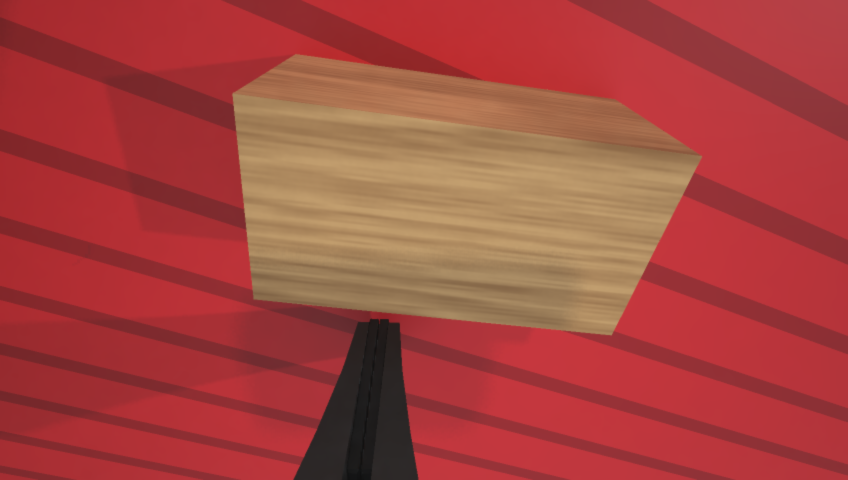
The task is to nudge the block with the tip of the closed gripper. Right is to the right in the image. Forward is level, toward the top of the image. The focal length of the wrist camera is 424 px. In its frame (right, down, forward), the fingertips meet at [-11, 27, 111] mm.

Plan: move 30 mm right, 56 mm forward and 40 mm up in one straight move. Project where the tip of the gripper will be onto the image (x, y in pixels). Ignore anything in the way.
[585, 247]

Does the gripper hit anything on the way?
Yes.
